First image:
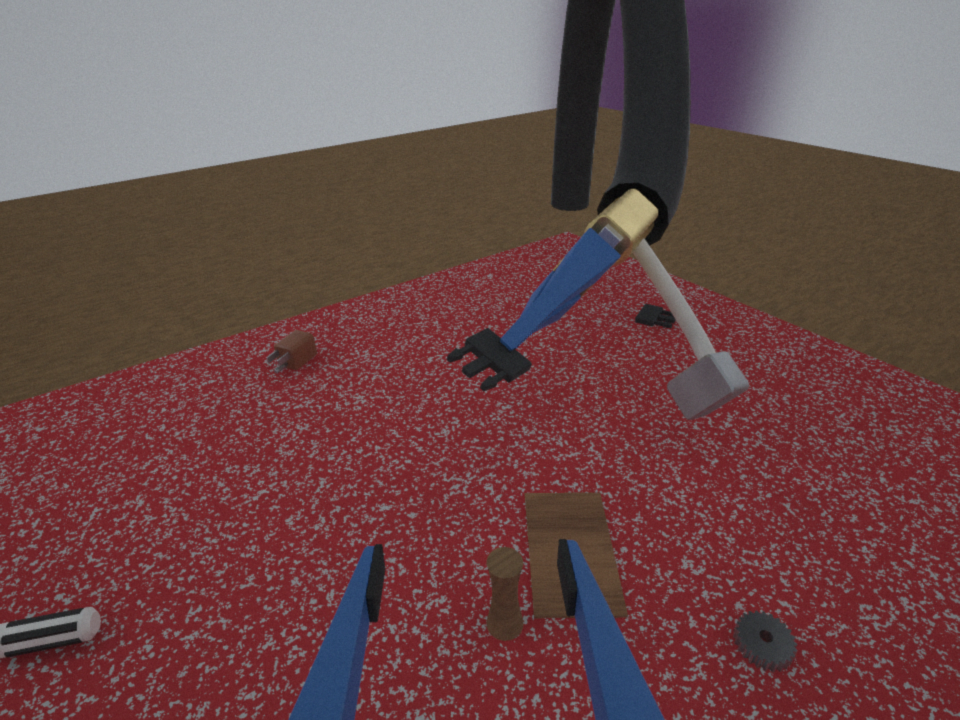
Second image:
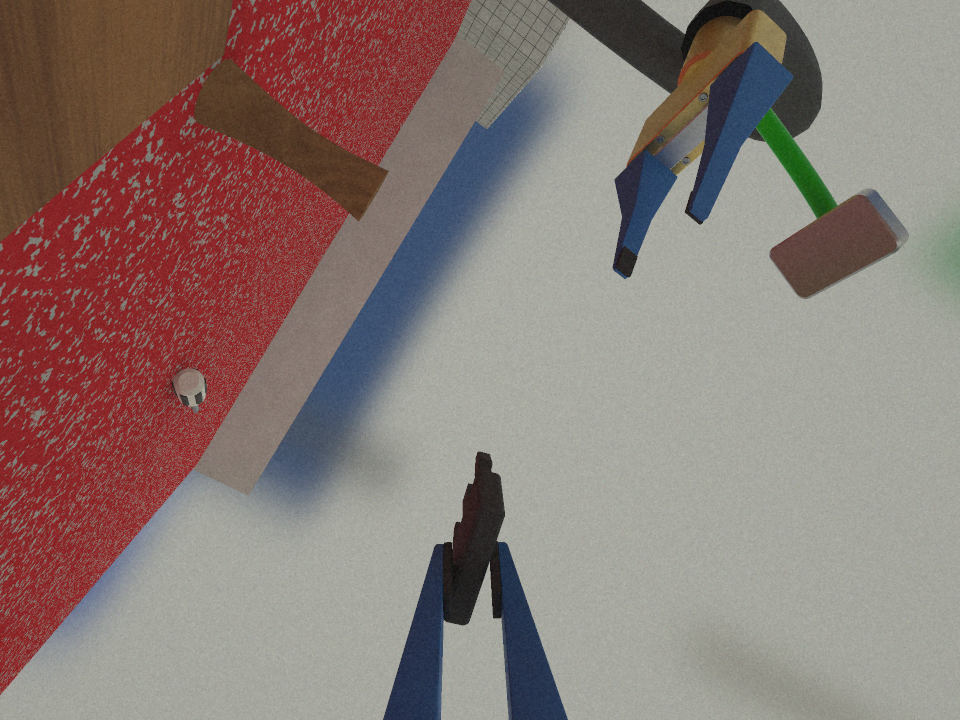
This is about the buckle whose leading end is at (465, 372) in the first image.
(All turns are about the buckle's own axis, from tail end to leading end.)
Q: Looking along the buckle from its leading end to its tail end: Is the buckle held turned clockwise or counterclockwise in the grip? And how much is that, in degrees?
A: counterclockwise, 17 degrees
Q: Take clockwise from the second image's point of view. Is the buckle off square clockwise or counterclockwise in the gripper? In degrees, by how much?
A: clockwise, 17 degrees
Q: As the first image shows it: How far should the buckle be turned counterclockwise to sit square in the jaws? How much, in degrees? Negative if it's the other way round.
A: -17
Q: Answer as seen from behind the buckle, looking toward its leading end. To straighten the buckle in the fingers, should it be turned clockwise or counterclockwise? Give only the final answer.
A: counterclockwise
